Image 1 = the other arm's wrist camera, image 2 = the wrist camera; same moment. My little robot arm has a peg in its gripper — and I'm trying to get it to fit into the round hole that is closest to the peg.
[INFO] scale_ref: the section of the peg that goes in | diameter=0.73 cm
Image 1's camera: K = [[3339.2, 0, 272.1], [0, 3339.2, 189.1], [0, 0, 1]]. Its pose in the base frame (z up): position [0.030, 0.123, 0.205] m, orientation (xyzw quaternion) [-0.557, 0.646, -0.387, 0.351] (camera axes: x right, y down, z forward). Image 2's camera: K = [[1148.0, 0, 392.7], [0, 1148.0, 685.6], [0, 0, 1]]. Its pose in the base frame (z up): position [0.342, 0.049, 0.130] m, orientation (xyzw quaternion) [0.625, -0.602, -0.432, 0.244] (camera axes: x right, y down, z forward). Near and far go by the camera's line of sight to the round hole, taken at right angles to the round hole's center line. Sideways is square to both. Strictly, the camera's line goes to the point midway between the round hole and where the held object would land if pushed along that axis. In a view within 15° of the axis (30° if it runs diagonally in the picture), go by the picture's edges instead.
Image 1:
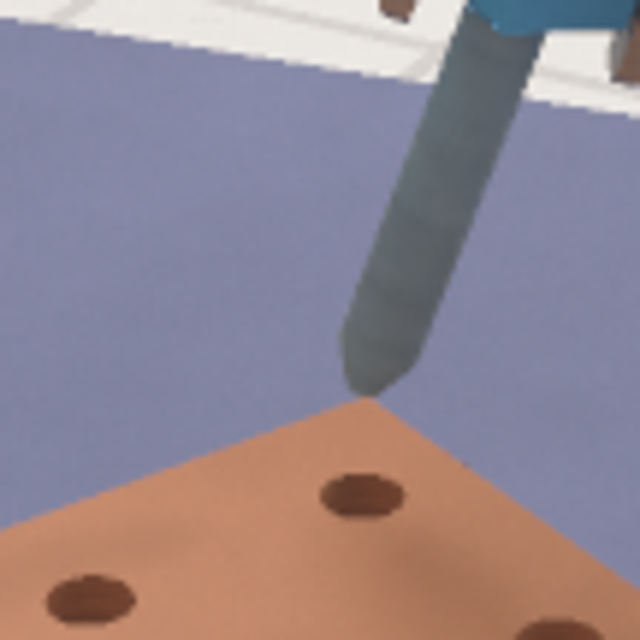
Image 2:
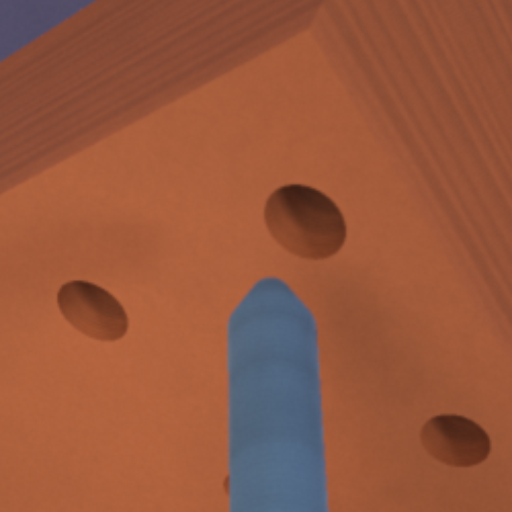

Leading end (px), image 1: (363, 387)
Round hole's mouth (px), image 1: (362, 496)
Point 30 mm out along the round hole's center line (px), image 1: (358, 196)
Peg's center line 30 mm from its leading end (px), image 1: (475, 97)
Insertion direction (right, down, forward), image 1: [0.02, 0.89, 0.45]
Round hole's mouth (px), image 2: (305, 223)
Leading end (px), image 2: (270, 292)
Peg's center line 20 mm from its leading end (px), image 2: (277, 476)
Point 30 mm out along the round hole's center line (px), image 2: (193, 466)
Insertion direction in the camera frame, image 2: [0.25, -0.83, 0.51]
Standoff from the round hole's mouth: 0.0106 m
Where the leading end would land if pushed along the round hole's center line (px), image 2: (306, 214)
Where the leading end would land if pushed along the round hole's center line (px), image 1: (364, 490)

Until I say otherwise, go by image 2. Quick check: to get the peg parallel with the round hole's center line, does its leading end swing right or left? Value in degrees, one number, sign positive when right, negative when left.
18

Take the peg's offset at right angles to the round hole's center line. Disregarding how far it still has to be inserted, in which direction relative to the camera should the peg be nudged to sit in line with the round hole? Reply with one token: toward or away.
away
